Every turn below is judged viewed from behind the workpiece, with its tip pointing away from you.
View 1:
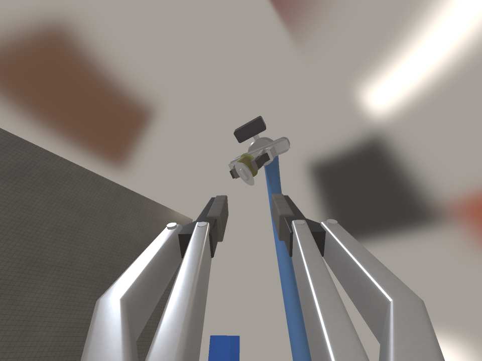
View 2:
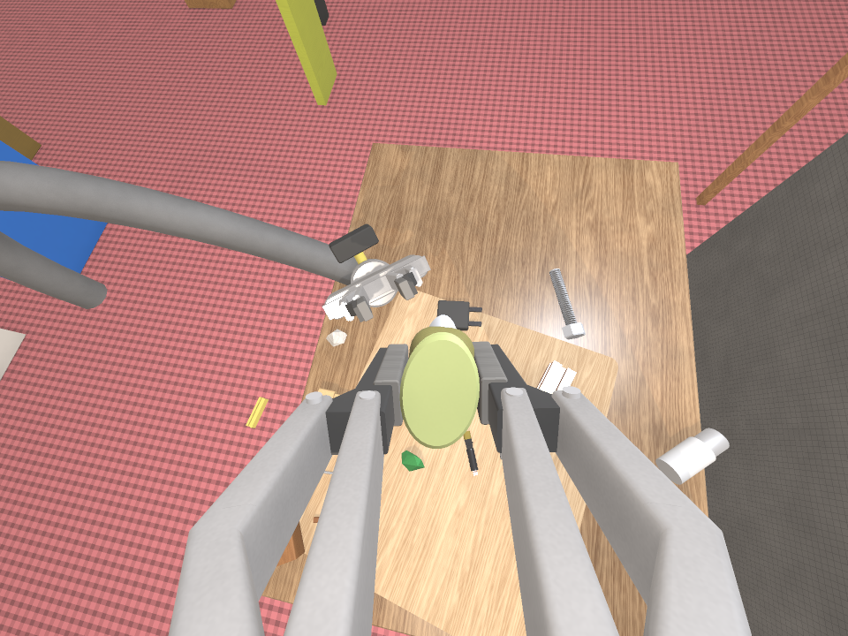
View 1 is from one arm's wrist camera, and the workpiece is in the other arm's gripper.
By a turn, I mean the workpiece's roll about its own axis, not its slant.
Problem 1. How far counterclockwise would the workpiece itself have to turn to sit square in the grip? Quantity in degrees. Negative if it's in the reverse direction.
+8.1
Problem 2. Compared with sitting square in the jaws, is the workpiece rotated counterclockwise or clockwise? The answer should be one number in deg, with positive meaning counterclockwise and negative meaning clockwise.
-8.1
